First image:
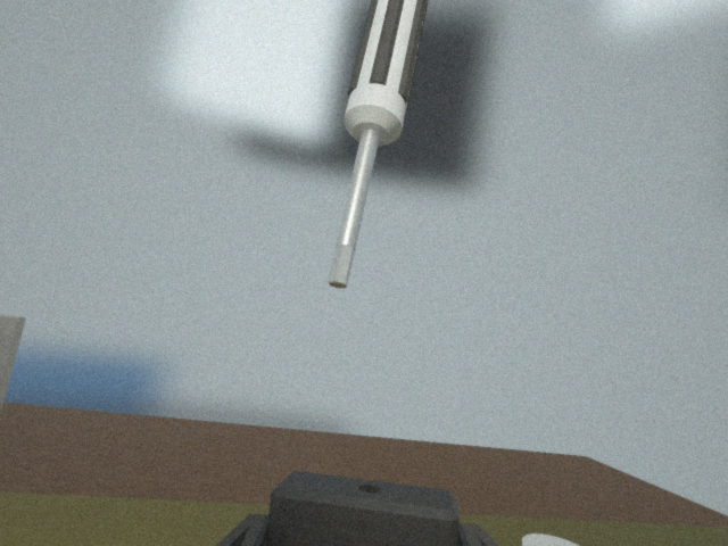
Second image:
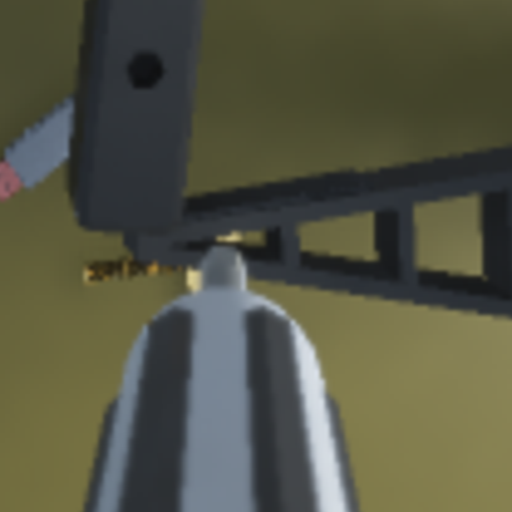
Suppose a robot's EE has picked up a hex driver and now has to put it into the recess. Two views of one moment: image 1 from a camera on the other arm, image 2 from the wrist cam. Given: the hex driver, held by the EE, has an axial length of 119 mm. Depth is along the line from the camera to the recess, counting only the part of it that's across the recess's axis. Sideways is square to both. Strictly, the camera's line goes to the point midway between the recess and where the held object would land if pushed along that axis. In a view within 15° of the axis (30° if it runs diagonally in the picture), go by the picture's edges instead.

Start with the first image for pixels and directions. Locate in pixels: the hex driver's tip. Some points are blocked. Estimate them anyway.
(337, 285)

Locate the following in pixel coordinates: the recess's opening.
(369, 488)

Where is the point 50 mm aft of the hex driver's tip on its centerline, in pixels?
(374, 118)

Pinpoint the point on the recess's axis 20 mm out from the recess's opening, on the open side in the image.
(374, 397)

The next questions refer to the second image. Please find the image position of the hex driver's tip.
(222, 267)

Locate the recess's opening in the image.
(145, 70)

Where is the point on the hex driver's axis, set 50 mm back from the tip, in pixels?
(222, 405)

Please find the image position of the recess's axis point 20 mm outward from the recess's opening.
(167, 109)

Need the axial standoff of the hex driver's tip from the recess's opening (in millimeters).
45.9 mm

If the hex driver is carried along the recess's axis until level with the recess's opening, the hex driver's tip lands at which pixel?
(161, 147)

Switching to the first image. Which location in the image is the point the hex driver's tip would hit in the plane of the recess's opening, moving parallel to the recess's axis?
(324, 488)

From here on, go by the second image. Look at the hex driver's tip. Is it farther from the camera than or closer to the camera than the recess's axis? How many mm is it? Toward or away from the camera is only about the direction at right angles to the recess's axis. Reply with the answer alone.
Farther, 10.0 mm

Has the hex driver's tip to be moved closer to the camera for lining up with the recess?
Yes

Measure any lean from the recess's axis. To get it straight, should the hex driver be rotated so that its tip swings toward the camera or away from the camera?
Toward the camera

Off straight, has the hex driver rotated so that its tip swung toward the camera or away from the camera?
Away from the camera

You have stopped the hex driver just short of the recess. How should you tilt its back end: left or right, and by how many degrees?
Right, 5°

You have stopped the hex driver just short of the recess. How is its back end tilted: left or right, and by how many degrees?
Left, 5°

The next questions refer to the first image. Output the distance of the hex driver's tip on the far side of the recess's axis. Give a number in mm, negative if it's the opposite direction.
-1.4

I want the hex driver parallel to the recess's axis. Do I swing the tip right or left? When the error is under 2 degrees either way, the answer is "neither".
Right

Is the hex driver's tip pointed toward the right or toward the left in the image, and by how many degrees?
Toward the left, 8°
